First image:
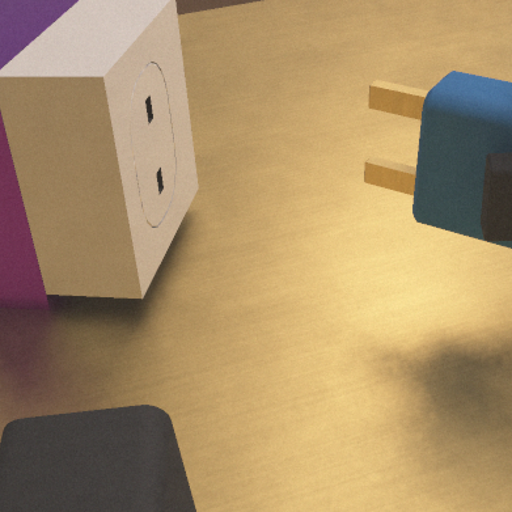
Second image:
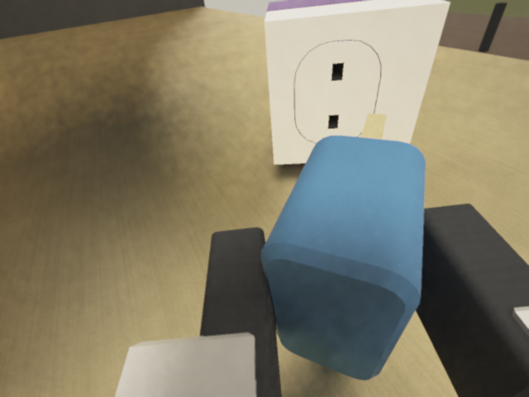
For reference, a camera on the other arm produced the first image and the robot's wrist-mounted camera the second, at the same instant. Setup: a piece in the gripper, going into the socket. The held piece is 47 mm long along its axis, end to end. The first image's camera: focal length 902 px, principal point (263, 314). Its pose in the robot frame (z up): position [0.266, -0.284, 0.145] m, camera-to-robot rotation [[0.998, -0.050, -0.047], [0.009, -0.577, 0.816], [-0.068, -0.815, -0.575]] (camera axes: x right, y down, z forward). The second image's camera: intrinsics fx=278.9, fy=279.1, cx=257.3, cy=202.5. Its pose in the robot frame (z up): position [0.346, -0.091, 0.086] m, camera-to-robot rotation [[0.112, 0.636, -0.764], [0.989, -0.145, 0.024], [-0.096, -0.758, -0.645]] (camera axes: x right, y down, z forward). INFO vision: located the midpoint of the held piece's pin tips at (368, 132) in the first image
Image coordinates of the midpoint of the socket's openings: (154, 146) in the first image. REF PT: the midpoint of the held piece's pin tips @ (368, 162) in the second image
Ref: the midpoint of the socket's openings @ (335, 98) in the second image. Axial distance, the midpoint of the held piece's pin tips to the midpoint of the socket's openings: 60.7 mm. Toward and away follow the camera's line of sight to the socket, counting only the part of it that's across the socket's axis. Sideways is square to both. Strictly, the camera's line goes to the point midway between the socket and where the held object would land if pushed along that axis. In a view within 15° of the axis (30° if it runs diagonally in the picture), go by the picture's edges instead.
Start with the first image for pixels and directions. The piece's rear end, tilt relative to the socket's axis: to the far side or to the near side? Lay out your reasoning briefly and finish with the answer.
If it were straight, the piece would be seen about 86° from end-on
It's seen about 69° from end-on
Its rear end leans 86 - 69 = 17° to the near side, so its leading end points to the far side
Answer: near side
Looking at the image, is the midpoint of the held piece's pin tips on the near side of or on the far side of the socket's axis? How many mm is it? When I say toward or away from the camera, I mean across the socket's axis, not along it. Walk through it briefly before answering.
The first image: leading end at (368, 132), socket at (154, 146)
The second image: leading end at (368, 162), socket at (335, 98)
Let g be the gap along the axis, d the offset away from the first image's camera, and s the offset downward in the first image
s ≈ -4.5 mm
In the first image it looks 56.9 mm out along the axis: 0.95 g + 0.3 d = 56.9
In the second image it looks 1.6 mm across the axis (right is positive): 0.64 d - 0.76 s = 1.6
Solving: g = 60.8 mm, d = -2.8 mm
Answer: near side, 2.8 mm
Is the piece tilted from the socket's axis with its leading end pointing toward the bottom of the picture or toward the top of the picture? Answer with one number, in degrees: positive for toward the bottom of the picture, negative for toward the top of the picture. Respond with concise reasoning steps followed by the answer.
Leading end at (368, 132)
30 mm back along its center line: (476, 158)
If it were straight, that would be at (484, 133)
The difference has a component of 24.7 px toward the bottom of the picture
At about 3.96 px/mm, that's 24.7 / 3.96 = 6.2 mm
Its rear end leans asin(6.2 / 30) = 12° that way, so its leading end points toward the top of the picture
Answer: -12
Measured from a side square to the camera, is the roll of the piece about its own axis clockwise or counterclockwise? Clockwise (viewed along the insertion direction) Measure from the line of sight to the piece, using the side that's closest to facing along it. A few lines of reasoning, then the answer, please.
Across its leading end, its midline runs from (366, 179) to (372, 82)
Square to the camera, that would run from (355, 184) to (382, 79)
So it's rolled about 28° counterclockwise
Answer: counterclockwise
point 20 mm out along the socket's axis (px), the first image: (223, 147)
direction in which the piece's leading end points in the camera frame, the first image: [-0.86, -0.30, 0.42]
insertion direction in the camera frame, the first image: [-0.98, -0.05, 0.19]
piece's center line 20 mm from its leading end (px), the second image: (355, 215)
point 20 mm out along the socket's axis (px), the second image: (343, 117)
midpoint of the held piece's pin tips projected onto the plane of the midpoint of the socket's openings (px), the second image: (334, 86)
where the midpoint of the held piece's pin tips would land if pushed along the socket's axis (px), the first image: (151, 129)
